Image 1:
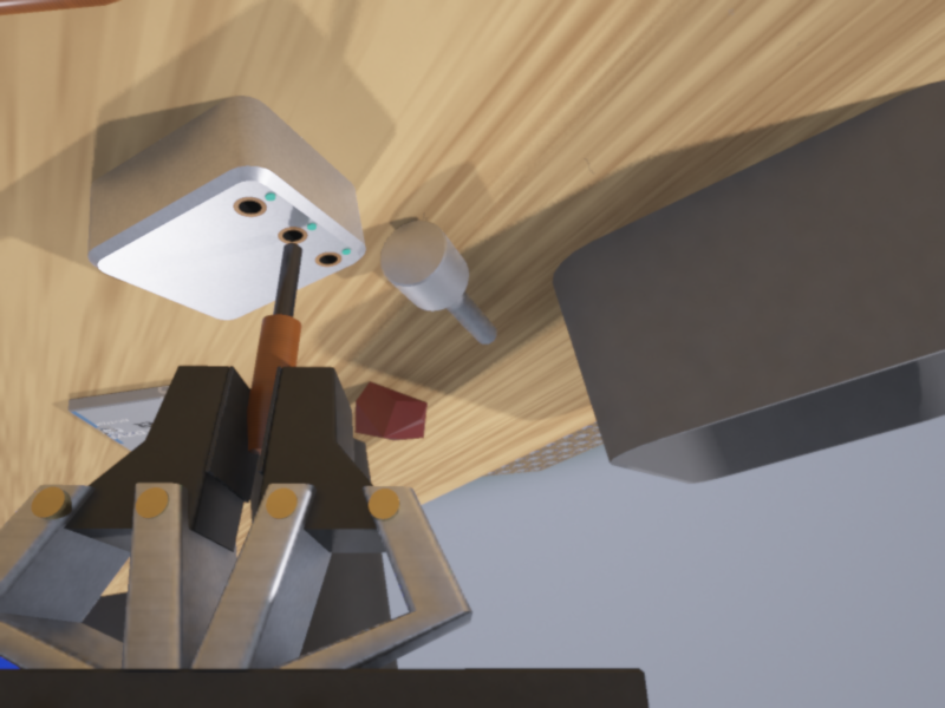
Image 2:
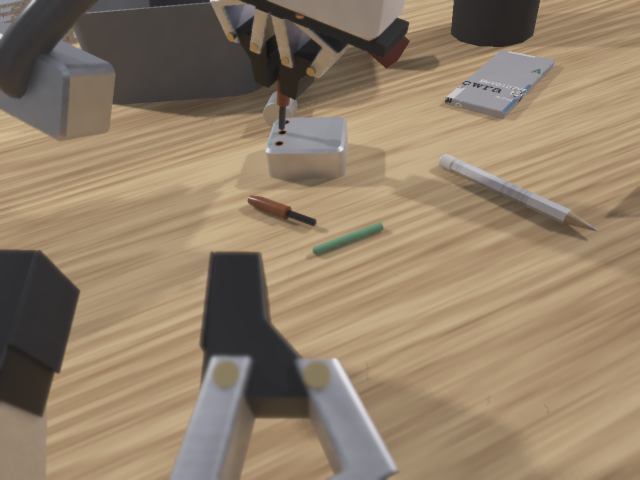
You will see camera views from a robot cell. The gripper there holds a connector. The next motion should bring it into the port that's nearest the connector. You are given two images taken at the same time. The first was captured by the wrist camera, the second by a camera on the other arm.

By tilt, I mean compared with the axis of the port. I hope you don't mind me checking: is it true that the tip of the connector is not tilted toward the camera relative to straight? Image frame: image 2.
Yes
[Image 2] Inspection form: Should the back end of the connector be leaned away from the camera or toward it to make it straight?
The back end should be leaned 8° away from the camera.
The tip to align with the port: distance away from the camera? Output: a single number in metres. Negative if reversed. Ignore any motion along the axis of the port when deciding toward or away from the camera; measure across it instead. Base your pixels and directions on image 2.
0.0004
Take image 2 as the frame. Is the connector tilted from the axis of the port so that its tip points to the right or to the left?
Left
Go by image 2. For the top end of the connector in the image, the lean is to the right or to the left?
right
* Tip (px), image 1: (293, 246)
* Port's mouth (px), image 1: (292, 235)
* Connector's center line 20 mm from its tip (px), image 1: (280, 332)
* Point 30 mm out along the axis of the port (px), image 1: (308, 363)
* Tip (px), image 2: (281, 128)
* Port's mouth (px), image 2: (282, 132)
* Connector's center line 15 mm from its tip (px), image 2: (282, 107)
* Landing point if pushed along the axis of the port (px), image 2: (282, 132)
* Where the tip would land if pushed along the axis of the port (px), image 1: (292, 234)
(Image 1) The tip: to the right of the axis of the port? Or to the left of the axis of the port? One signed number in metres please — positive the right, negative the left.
-0.0001
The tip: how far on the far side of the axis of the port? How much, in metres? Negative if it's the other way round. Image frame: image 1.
-0.0005
